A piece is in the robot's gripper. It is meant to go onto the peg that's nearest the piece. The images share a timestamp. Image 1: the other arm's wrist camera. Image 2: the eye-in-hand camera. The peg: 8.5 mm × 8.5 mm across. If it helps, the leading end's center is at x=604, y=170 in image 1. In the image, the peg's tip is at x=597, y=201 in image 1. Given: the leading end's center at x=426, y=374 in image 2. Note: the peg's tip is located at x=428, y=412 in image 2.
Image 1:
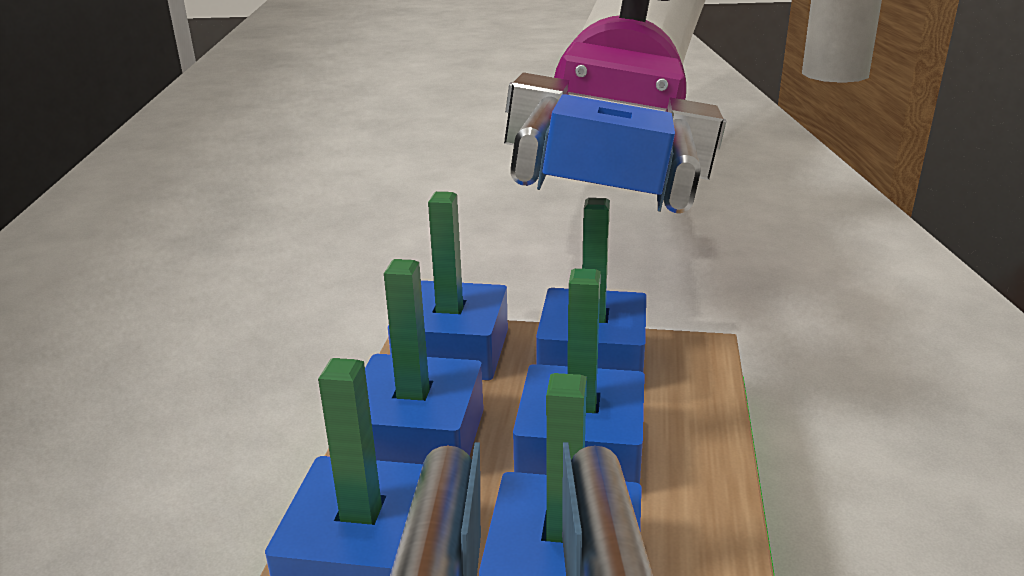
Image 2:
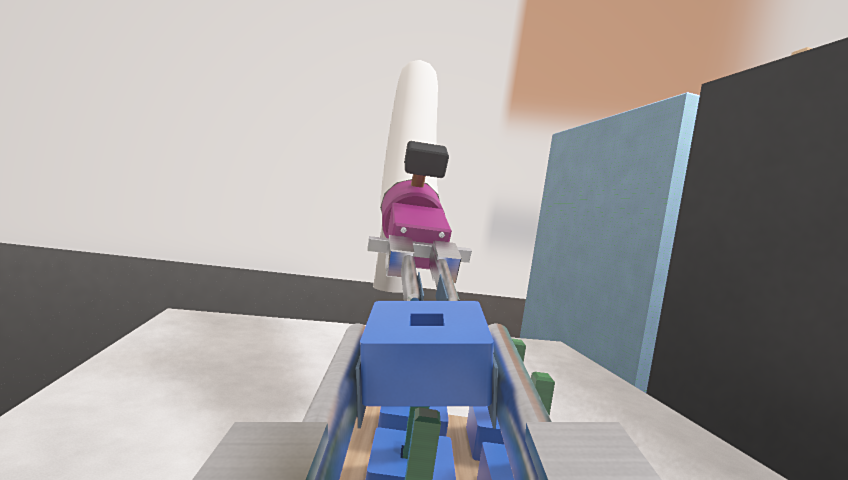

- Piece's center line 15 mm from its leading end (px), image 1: x=612, y=125
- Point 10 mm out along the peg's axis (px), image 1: x=597, y=173
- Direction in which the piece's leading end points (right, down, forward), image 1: [-0.15, 0.91, 0.38]
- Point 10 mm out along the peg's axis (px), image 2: x=432, y=383
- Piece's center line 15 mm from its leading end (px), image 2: x=426, y=331
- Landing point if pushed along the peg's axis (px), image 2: x=421, y=409
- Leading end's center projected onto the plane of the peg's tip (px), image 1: x=603, y=203
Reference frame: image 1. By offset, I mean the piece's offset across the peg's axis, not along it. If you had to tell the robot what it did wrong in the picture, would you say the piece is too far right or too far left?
I'd say it's too far right.
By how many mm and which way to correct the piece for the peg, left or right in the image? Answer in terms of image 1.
2.0 mm left
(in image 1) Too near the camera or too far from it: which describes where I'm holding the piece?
Too near the camera.
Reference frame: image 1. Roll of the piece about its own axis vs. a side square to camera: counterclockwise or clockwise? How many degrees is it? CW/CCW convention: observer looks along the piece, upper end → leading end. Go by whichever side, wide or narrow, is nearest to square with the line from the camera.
Counterclockwise, 0.1 degrees
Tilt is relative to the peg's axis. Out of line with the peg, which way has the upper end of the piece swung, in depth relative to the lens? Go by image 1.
Away from the lens
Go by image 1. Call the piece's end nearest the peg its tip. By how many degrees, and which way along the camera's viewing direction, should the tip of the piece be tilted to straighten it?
6.5° away from the camera
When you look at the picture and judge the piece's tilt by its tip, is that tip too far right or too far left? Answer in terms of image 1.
The tip is too far left.
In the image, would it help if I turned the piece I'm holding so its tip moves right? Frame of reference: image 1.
Yes
